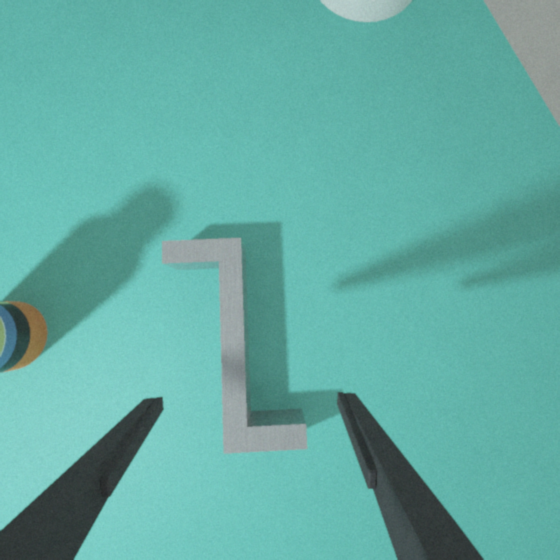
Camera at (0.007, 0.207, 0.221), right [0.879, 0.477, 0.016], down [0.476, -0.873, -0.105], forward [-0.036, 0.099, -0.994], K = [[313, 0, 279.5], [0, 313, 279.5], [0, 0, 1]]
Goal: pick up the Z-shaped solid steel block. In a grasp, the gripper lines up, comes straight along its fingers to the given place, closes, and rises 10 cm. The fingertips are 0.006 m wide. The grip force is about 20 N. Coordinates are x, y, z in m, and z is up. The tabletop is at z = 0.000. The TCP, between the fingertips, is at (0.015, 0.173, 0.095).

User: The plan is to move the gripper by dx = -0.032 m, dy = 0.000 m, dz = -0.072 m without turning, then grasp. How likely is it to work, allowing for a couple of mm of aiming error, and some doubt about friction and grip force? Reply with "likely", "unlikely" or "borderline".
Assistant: likely

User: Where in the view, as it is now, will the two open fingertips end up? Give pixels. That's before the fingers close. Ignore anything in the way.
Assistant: (160, 343) and (268, 341)
